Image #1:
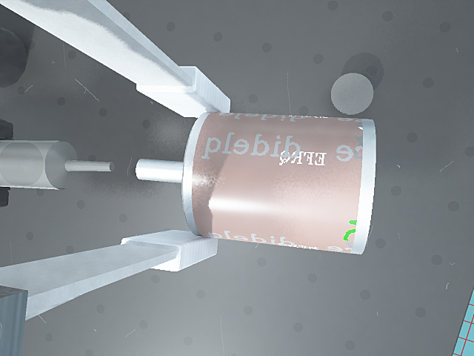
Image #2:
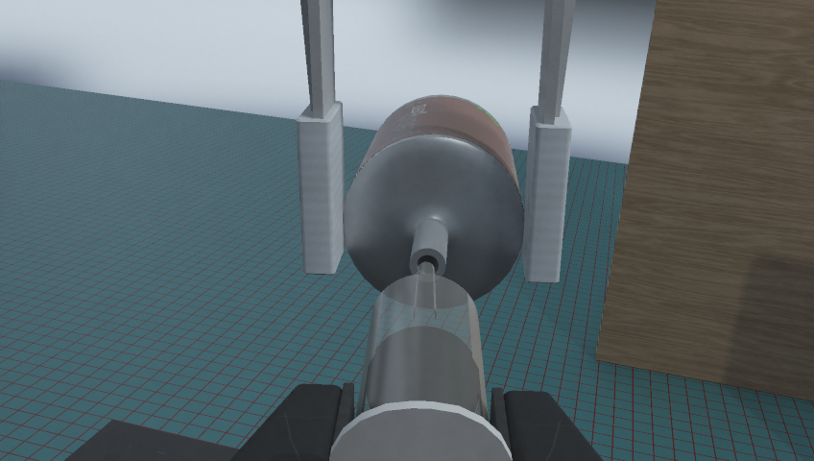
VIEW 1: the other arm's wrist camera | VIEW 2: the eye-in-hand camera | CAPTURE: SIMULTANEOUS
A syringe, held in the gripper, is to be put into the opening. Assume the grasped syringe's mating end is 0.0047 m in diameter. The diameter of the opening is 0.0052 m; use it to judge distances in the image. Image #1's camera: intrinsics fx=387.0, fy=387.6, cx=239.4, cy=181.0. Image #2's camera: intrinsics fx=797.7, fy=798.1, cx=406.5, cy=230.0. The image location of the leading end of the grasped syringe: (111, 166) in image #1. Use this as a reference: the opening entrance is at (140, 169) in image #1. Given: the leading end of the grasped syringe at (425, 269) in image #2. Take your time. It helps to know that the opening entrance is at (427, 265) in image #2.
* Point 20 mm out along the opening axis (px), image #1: (97, 165)
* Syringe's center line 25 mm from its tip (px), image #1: (60, 165)
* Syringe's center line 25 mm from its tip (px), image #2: (424, 325)
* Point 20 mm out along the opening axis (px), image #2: (422, 300)
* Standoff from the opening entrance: 11 mm
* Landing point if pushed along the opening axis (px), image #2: (428, 251)
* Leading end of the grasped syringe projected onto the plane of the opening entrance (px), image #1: (136, 168)

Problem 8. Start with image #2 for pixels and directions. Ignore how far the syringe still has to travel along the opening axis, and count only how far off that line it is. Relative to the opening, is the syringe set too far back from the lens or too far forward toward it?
Too far forward toward the lens, 4 mm.

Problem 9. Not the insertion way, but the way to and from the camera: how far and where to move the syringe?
4 mm farther from the camera

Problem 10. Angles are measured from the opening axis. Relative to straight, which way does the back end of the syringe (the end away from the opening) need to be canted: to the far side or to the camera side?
Camera side

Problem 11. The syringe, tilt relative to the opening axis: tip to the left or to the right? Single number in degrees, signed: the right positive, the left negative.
-3

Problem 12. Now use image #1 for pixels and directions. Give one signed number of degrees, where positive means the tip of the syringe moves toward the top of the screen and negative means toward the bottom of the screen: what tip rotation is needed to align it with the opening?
-2

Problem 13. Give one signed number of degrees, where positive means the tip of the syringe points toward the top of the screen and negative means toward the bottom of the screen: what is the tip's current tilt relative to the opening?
2
